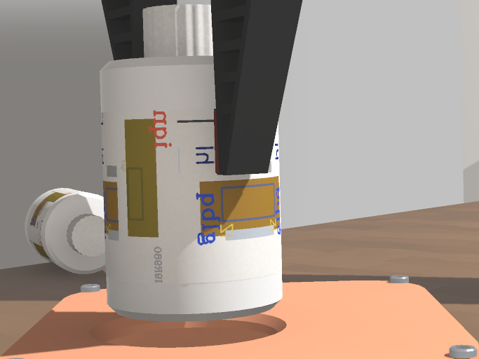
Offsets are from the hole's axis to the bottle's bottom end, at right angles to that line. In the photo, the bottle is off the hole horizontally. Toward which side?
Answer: The right side
